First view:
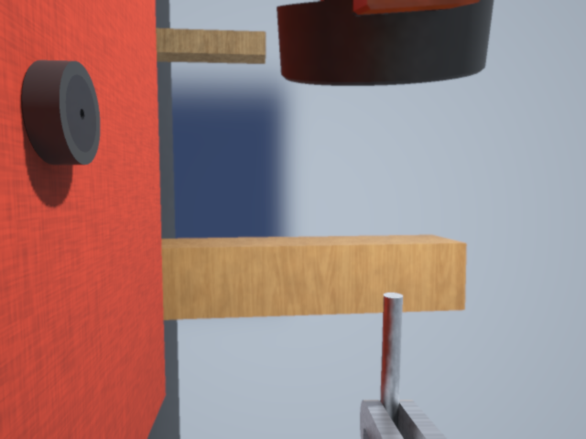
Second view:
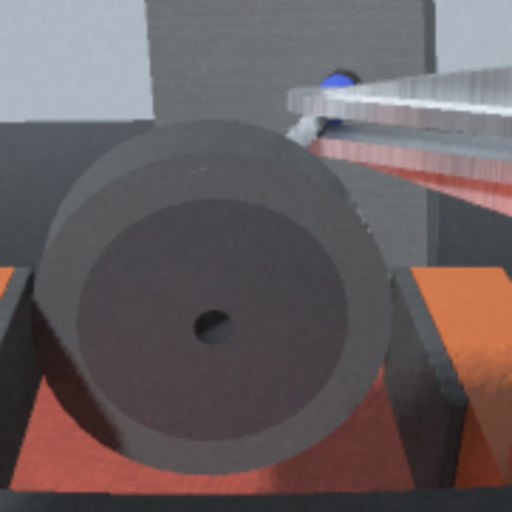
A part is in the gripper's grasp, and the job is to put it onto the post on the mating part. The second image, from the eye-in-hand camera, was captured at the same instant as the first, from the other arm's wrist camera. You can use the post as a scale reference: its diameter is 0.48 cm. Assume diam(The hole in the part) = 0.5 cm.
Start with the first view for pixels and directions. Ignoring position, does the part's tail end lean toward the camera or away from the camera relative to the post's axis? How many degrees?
Toward, 19°
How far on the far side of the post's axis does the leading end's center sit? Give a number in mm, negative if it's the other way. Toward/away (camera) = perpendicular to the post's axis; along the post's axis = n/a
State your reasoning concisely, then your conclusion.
The first view: leading end at (378, 71), post at (393, 295)
The second view: leading end at (208, 277), post at (284, 154)
Let g be the gap along the axis, d the offset away from the first view's camera, and s the offset to the right in the first view
s ≈ -5.1 mm
In the first view it looks 52.3 mm out along the axis: 0.96 g + 0.28 d + 0.01 s = 52.3
In the second view it looks 3.6 mm across the axis (right is positive): -0.9 d - 0.43 s = 3.6
Solving: g = 55.0 mm, d = -1.6 mm
So: -1.6
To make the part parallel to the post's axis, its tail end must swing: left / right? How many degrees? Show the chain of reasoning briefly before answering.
Leading end at (378, 71)
10 mm back along its center line: (380, 25)
If it were straight, that would be at (380, 27)
The difference has a component of 0.3 px right
At about 4.41 px/mm, that's 0.3 / 4.41 = 0.1 mm
Its tail end leans asin(0.1 / 10) = 1° that way, so its leading end points left
So: Left, 1°
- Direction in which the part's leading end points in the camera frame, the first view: [0.06, 0.90, 0.43]
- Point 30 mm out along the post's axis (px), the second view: (248, 194)
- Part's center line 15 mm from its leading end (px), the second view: (213, 327)
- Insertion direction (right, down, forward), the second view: [0.27, -0.29, 0.92]
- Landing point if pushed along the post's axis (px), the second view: (285, 181)
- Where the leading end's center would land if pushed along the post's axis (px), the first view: (372, 295)
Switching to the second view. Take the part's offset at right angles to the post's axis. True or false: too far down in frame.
True
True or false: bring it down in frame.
False
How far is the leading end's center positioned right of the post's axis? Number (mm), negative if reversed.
0.2
